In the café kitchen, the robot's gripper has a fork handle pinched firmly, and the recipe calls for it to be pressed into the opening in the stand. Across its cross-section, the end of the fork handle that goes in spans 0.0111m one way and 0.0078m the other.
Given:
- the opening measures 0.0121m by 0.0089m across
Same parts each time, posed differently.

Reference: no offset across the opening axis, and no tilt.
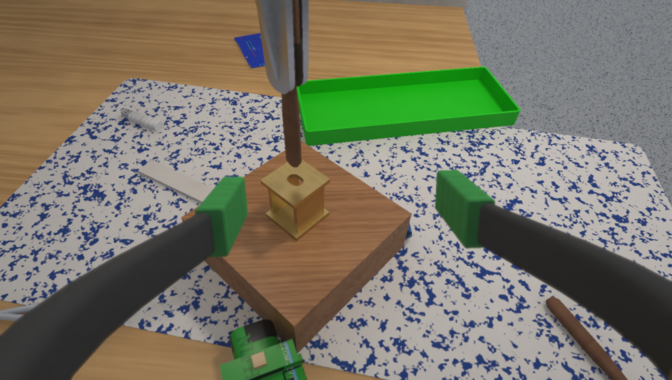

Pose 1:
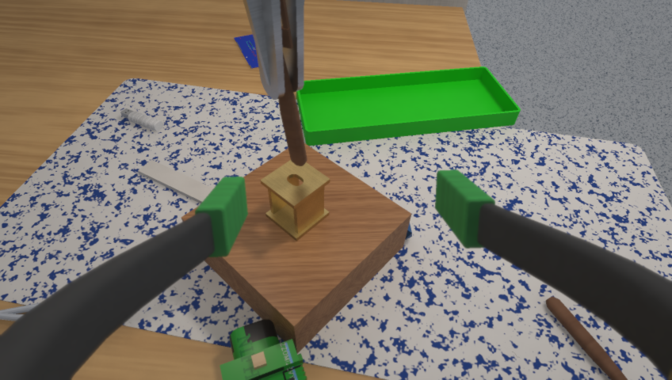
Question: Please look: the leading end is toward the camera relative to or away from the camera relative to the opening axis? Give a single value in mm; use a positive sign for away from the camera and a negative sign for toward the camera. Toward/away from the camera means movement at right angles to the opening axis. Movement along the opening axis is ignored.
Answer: +3.2

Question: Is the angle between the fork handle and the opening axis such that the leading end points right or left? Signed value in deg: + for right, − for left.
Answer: +6

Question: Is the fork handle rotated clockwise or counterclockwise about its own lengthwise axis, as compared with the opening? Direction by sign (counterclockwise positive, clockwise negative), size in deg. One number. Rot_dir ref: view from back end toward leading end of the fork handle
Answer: +18

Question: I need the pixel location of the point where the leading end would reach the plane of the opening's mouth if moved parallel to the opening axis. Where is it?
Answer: (300, 176)

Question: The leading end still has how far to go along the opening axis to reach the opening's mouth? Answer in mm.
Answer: 12.1 mm

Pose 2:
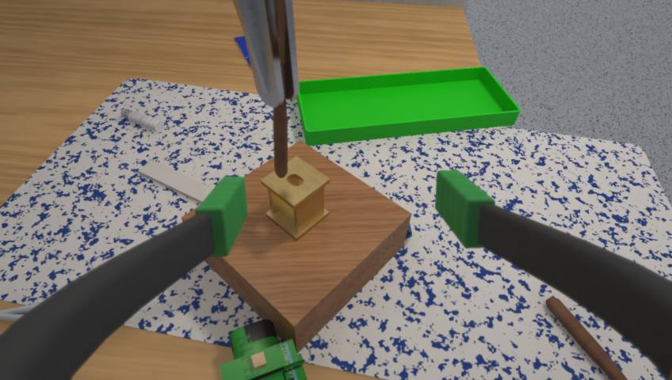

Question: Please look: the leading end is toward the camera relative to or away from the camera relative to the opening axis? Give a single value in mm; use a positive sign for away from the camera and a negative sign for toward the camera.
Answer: -3.4

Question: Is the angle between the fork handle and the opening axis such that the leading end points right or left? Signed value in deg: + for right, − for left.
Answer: -3

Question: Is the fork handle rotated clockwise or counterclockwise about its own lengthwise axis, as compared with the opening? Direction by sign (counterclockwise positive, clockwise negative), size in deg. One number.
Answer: -32

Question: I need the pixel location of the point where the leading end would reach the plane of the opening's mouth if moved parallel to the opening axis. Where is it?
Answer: (282, 184)

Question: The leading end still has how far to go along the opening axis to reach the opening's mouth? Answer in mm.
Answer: 9.7 mm

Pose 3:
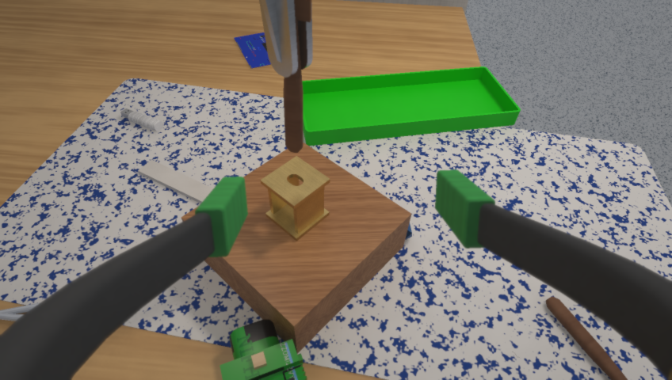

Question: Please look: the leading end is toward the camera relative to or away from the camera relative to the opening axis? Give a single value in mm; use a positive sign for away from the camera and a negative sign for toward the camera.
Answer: +2.8

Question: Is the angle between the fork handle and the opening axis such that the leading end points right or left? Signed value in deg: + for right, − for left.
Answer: -2

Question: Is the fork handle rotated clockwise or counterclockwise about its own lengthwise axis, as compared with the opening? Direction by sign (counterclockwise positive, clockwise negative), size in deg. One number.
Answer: +28

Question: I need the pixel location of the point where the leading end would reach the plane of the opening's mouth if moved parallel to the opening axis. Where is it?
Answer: (296, 176)

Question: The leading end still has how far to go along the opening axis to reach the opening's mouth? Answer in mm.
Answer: 24.3 mm

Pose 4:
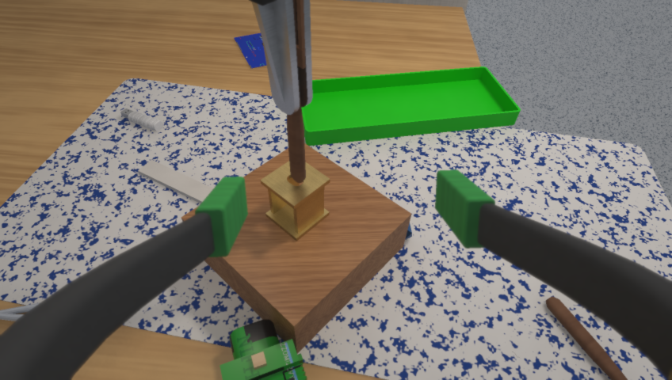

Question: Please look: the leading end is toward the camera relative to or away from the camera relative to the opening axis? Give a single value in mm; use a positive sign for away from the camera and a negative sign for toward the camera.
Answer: -2.6

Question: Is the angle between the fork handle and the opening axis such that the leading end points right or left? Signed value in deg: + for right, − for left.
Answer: 0

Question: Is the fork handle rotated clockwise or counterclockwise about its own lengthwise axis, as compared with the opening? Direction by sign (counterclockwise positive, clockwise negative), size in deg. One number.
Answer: 0

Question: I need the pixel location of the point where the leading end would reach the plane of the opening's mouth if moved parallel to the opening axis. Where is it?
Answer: (298, 182)

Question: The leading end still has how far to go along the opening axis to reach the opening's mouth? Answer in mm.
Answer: 2.6 mm

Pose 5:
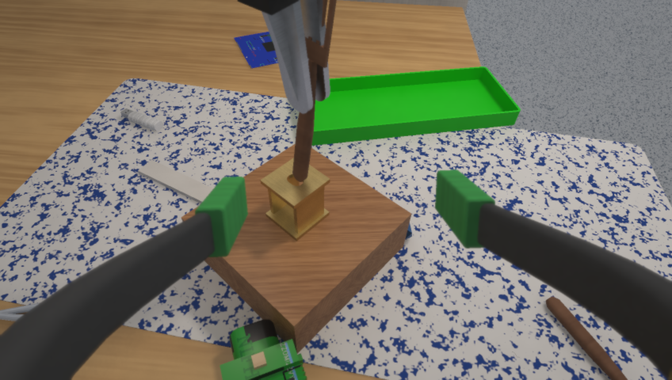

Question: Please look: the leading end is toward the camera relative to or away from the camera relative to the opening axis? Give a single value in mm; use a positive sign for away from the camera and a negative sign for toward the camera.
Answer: 0.0

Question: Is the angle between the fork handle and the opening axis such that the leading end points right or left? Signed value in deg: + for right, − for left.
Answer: -7

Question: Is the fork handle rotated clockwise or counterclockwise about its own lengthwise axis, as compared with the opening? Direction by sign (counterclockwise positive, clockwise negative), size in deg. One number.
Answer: 0

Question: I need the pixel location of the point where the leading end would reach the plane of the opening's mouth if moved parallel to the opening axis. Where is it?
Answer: (299, 179)

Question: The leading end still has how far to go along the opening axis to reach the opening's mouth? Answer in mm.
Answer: 0.8 mm

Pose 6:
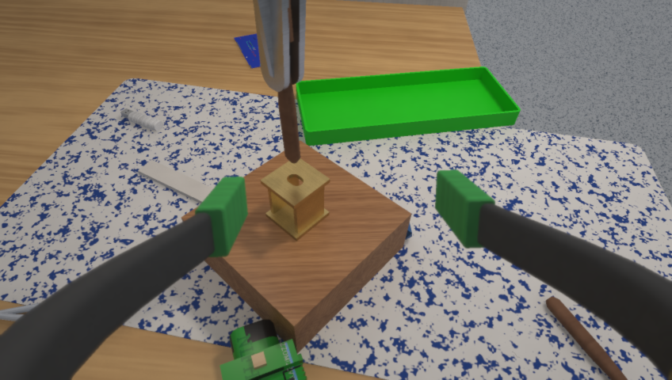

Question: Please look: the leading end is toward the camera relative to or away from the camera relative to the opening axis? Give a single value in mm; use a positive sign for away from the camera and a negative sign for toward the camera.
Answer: +3.7

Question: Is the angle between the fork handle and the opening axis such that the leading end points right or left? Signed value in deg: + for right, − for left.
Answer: +2

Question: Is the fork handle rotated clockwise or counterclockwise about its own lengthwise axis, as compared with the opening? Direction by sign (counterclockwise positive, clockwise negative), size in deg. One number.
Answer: 0

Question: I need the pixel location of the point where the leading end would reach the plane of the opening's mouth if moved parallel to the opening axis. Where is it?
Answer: (294, 176)

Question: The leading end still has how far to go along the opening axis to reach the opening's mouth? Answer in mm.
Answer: 14.8 mm

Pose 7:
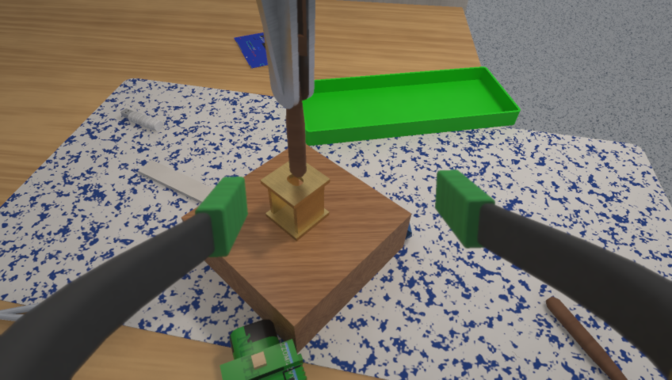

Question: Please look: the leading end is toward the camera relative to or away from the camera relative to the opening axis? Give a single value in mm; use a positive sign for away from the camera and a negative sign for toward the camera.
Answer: -1.4

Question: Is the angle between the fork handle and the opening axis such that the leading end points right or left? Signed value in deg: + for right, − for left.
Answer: 0

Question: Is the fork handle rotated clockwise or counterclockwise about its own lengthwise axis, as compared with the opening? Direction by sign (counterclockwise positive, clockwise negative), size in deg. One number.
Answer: +32

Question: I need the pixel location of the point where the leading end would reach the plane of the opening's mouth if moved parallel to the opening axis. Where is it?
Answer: (298, 181)

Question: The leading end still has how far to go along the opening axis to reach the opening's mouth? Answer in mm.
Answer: 6.3 mm
